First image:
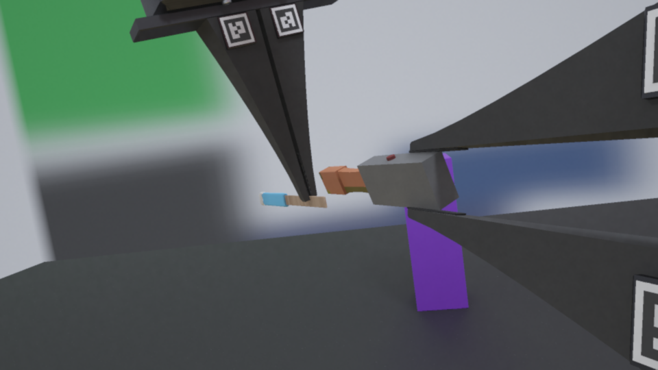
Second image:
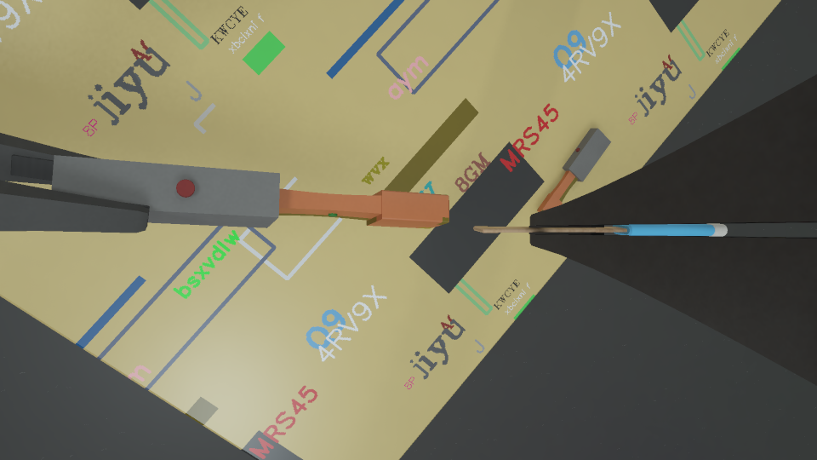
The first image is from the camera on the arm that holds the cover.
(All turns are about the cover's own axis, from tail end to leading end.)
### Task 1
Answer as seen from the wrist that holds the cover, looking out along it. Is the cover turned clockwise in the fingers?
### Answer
No
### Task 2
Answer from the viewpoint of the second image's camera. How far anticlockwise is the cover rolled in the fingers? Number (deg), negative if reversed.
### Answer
28
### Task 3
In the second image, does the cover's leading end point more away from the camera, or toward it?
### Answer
Away
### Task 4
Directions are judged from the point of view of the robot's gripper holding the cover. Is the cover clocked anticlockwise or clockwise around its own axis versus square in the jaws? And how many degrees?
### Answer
Anticlockwise, 28 deg
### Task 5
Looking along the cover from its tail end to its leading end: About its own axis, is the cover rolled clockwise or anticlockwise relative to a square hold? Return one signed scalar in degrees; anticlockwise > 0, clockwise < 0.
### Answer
28
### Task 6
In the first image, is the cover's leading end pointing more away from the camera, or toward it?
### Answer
Away
